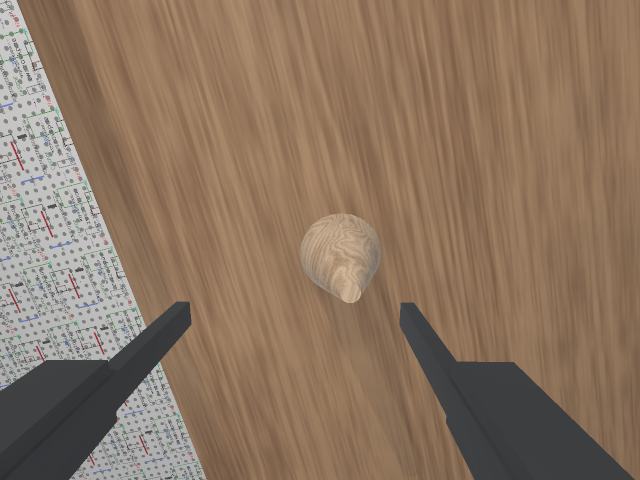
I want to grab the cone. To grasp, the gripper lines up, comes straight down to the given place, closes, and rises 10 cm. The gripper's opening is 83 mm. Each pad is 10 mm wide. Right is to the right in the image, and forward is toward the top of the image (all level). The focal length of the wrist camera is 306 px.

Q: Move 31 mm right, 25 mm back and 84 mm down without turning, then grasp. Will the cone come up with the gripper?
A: Yes
